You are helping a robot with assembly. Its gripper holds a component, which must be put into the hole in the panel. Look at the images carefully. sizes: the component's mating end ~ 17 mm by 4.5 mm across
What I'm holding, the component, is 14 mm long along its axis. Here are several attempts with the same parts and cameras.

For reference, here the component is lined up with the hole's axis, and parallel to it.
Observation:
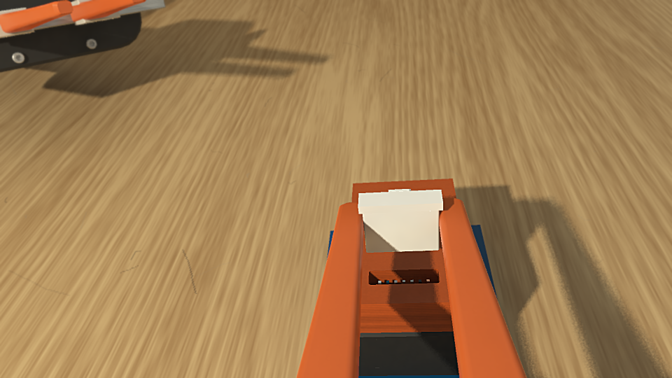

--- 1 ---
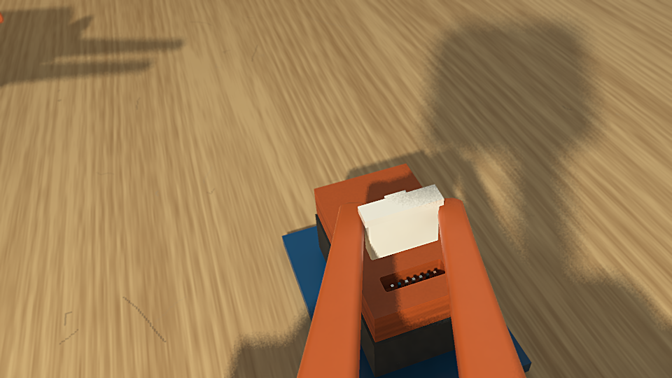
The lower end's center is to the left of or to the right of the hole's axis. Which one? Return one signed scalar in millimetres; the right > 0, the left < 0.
-3

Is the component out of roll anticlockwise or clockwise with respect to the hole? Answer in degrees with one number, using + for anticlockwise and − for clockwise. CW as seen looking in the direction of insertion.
-2

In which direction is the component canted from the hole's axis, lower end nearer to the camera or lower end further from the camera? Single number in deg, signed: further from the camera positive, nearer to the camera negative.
1

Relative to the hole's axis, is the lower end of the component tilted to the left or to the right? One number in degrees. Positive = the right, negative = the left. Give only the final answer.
2
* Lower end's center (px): [401, 244]
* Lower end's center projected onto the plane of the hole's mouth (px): [401, 278]
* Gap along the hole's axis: 13 mm

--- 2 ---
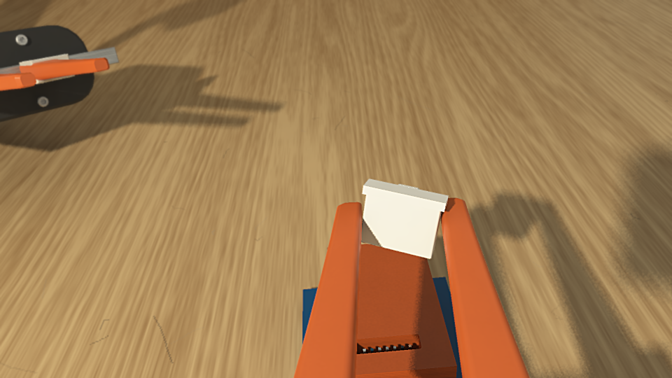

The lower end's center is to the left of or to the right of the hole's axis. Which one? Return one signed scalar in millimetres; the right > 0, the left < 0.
3

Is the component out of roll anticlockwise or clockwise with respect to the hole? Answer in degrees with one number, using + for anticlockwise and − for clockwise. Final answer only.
-21

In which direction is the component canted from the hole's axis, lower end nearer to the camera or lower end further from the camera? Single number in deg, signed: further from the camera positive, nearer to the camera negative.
-13

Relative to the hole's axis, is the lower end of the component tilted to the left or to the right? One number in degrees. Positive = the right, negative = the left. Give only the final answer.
-10
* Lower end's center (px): [396, 246]
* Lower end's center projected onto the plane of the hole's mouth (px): [398, 336]
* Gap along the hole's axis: 31 mm

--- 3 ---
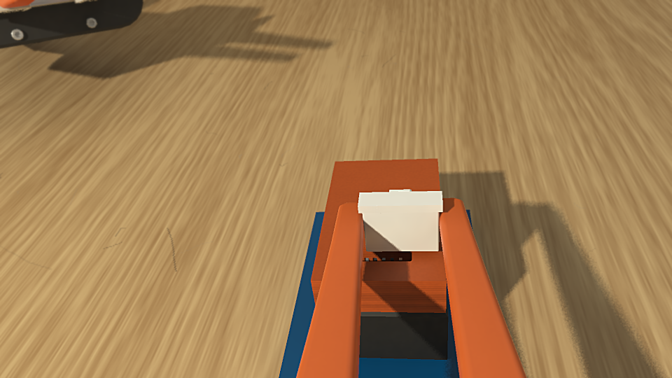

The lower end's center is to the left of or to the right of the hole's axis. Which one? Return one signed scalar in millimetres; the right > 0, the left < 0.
7

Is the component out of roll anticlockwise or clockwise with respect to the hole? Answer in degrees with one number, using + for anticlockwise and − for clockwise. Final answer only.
0

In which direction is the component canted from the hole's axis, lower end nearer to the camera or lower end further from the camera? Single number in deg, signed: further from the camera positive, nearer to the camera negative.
1

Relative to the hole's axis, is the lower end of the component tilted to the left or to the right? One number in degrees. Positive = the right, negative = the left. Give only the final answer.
0
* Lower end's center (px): [402, 245]
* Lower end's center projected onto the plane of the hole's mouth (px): [402, 250]
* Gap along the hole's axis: 1 mm

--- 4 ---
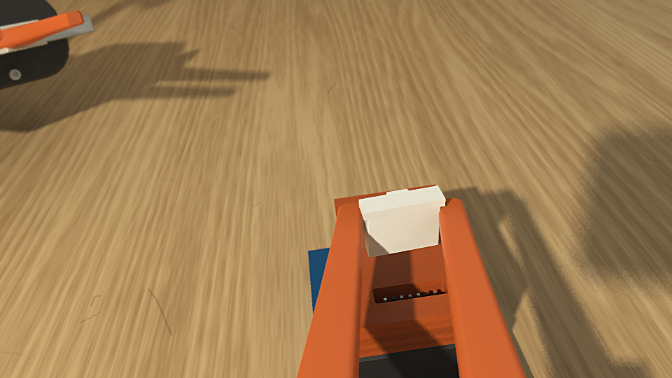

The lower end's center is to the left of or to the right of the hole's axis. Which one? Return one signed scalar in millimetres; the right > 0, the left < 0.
-1

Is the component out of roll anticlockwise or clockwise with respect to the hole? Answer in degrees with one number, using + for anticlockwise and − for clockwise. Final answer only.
5

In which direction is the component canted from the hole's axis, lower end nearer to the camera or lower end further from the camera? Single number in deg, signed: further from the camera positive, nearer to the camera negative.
3

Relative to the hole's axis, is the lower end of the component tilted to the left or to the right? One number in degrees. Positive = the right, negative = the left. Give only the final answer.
-2
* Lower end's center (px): [401, 245]
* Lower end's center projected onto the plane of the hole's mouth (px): [402, 271]
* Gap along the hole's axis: 9 mm

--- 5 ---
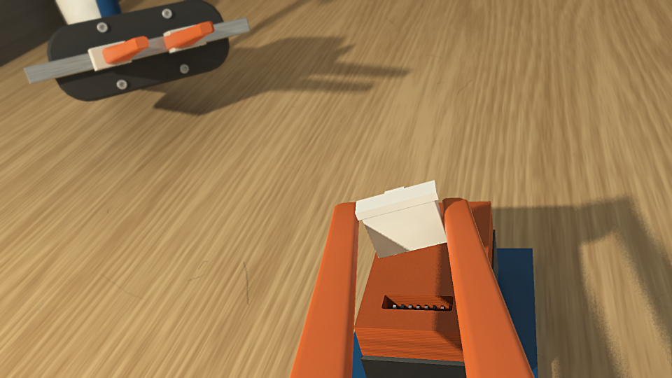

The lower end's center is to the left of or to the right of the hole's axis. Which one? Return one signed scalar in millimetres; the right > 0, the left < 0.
2

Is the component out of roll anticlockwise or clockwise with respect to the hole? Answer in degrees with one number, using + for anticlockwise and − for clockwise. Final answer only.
11

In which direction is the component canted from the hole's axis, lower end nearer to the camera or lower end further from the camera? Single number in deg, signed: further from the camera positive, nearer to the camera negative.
-3

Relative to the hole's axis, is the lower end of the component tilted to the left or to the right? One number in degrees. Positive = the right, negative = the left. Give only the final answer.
8
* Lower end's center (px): [413, 245]
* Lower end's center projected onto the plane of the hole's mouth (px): [422, 293]
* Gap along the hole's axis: 16 mm
